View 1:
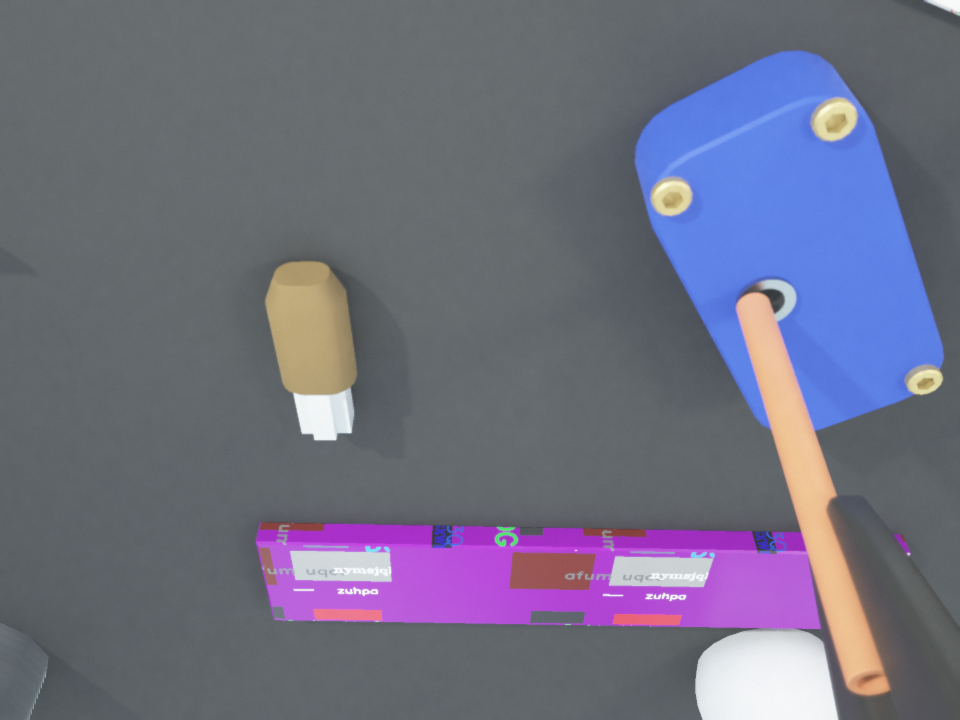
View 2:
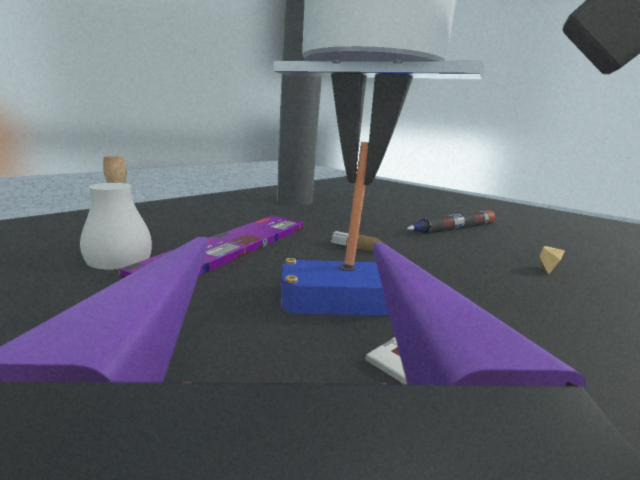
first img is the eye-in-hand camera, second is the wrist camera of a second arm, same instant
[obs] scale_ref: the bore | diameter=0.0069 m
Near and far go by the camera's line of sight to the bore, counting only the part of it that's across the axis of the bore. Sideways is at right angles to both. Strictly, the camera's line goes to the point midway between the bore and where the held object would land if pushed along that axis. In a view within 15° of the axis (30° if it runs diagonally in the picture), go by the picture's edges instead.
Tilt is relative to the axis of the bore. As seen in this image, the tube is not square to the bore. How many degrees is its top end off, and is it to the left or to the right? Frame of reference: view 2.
2 degrees, to the right
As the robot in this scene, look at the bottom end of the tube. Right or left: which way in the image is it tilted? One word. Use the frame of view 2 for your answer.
left
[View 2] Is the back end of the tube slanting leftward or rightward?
It slants rightward.
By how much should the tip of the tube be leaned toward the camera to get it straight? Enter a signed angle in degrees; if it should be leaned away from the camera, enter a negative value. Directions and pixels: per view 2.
-2°
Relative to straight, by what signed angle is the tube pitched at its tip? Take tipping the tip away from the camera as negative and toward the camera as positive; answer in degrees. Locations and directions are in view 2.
+2°
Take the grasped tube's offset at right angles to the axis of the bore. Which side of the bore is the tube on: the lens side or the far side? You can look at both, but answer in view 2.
the far side
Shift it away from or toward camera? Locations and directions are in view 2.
Toward
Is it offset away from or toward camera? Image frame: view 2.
Away
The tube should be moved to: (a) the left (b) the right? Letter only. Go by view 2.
a
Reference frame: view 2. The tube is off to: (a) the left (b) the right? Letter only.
b
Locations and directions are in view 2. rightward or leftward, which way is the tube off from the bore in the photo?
rightward
